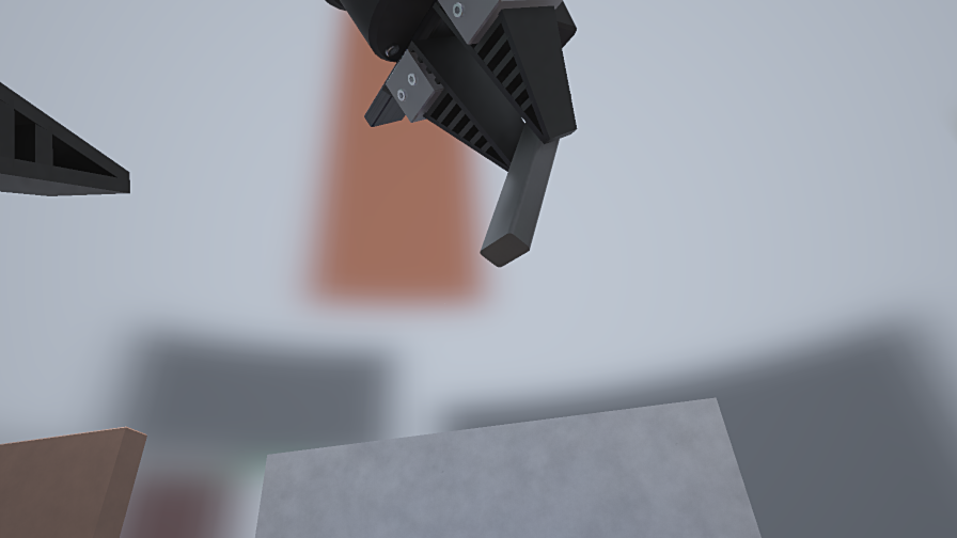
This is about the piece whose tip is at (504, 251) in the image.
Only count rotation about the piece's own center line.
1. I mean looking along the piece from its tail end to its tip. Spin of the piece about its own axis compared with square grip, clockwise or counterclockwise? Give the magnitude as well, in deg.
counterclockwise, 5°
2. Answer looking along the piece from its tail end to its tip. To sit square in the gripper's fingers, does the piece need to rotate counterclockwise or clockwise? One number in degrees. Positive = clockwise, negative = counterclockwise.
+5
